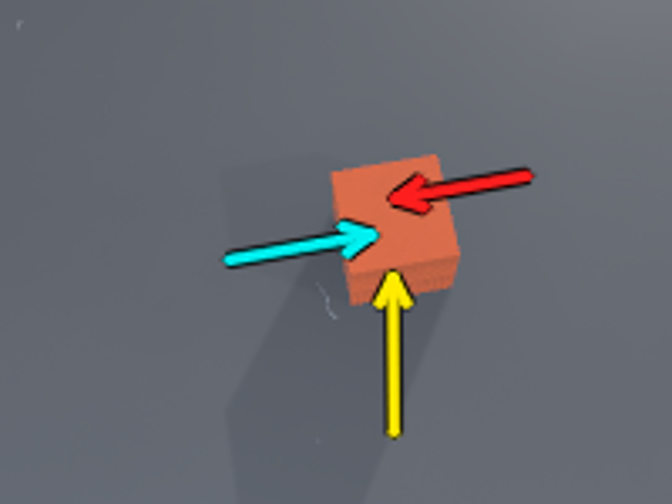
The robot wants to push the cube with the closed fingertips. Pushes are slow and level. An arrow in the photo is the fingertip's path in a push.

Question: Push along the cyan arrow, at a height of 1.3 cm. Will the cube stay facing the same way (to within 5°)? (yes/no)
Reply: yes
